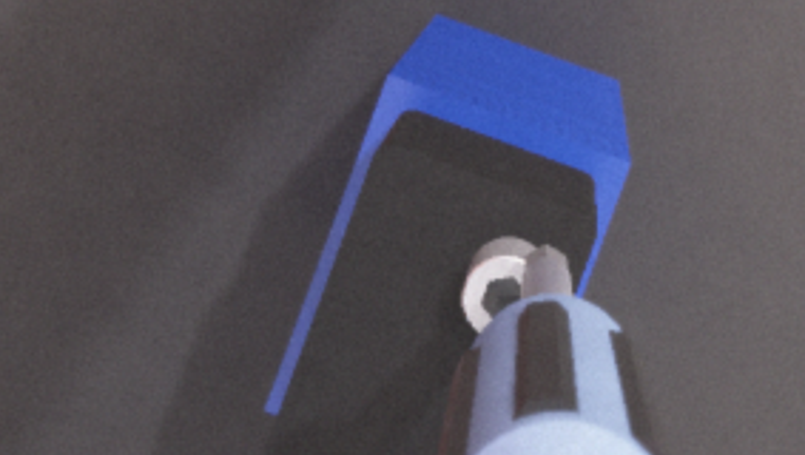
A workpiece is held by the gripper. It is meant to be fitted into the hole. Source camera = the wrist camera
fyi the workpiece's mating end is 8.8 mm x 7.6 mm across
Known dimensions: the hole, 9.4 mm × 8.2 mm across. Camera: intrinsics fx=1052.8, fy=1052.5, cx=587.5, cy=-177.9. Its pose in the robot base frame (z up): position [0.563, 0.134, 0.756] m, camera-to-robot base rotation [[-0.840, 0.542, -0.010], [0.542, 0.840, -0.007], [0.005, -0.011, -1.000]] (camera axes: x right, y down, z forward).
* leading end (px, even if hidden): (545, 267)
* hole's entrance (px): (504, 299)
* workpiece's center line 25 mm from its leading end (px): (547, 309)
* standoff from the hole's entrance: 2.1 mm
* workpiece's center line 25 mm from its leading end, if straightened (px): (540, 331)
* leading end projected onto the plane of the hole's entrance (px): (545, 263)
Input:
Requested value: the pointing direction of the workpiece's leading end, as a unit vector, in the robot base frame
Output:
[0.11, 0.09, -0.99]
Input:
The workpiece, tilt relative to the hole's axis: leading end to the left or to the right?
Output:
left
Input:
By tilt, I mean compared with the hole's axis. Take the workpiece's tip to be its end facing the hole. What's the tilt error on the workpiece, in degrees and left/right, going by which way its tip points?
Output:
1.7° left
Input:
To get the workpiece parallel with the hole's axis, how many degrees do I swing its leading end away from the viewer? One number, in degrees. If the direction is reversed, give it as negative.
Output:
-8.0
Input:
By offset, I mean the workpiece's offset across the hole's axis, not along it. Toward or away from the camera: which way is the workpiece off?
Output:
Toward the camera
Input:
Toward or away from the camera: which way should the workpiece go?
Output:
Away from the camera
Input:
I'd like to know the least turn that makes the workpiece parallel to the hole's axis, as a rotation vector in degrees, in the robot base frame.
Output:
[-5, 6, 0]
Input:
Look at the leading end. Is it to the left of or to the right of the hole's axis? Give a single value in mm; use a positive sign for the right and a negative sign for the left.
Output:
+6.8
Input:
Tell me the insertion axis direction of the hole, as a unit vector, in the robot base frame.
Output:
[0.00, 0.00, -1.00]
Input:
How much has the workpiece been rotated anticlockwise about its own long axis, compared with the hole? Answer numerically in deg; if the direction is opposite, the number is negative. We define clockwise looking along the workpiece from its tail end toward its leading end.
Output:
+18.1
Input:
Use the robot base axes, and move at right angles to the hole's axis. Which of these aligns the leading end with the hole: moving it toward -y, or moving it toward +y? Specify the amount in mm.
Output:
1.6 mm +y
